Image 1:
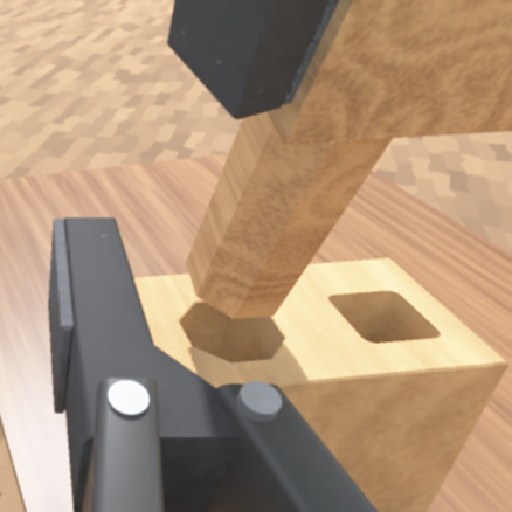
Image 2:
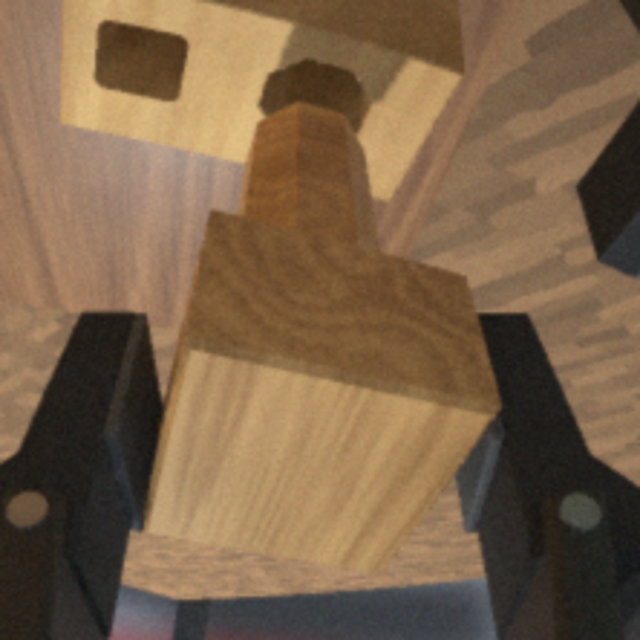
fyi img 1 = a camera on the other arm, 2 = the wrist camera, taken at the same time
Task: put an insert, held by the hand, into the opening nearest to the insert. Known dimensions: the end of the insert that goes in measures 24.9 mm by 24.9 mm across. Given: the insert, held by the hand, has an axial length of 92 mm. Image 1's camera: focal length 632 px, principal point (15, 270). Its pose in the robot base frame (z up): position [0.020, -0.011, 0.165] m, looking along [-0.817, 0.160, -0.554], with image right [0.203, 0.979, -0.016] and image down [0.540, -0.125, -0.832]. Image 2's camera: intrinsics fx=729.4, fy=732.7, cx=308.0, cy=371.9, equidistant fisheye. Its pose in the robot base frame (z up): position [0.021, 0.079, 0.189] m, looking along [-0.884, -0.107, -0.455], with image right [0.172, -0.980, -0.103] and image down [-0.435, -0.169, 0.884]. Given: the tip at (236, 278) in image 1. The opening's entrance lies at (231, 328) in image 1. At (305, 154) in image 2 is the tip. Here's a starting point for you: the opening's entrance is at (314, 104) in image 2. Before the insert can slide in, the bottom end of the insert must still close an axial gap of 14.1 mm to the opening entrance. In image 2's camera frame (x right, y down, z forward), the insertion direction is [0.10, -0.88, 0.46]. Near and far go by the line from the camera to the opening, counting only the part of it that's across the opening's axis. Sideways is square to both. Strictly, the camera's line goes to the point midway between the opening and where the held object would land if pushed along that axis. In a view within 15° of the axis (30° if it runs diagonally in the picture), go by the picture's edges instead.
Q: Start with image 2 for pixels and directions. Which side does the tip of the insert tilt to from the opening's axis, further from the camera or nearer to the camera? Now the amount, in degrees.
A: further, 20°

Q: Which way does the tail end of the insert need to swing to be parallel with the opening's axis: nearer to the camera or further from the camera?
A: further

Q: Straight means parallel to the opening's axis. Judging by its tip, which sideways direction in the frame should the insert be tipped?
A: Right

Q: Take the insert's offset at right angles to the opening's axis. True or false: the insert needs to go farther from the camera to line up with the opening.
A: False

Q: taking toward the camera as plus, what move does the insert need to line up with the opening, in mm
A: +2.7 mm
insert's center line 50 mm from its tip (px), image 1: (315, 128)
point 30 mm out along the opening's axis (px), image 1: (253, 229)
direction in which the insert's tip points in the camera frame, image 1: [-0.02, 0.58, 0.81]
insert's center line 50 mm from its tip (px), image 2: (304, 283)
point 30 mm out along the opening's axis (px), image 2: (300, 199)
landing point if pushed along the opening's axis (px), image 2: (311, 112)
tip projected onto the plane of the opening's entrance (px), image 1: (227, 321)
